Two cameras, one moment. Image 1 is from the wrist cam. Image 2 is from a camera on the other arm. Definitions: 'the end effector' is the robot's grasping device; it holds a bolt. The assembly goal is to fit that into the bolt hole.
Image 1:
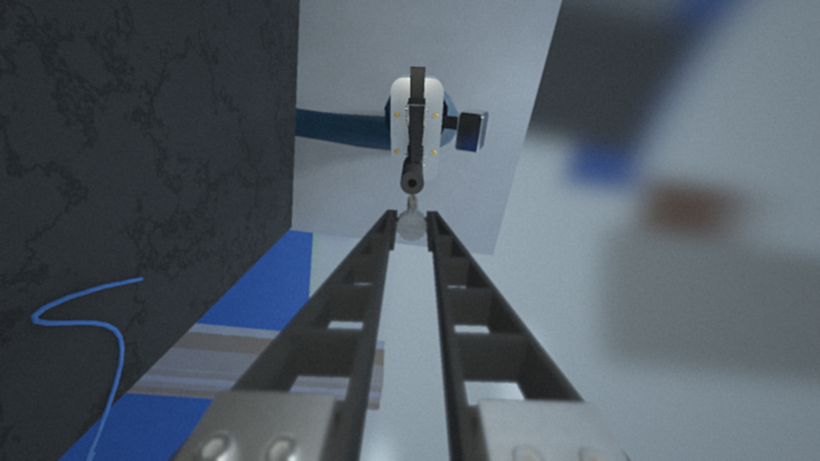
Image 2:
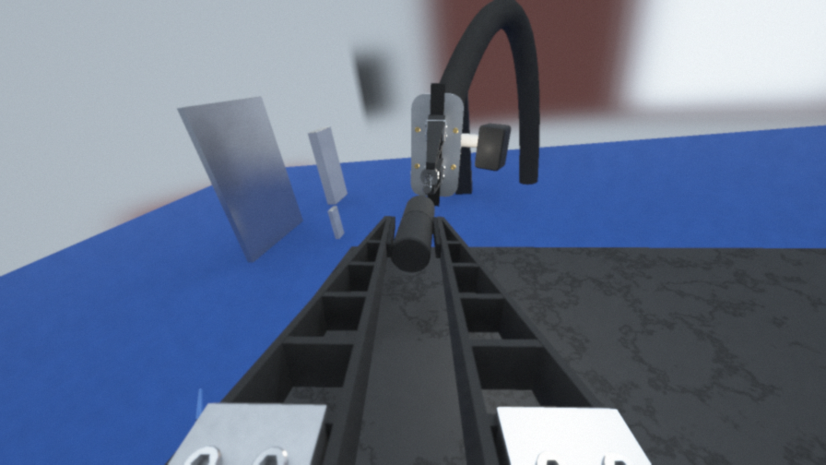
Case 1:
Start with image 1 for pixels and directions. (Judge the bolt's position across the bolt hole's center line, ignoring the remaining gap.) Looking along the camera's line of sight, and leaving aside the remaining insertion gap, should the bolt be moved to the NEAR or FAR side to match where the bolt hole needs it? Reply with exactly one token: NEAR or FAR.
FAR
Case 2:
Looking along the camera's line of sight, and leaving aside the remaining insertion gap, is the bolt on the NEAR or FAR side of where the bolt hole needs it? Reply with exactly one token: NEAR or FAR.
NEAR
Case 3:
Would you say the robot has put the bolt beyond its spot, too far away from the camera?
No
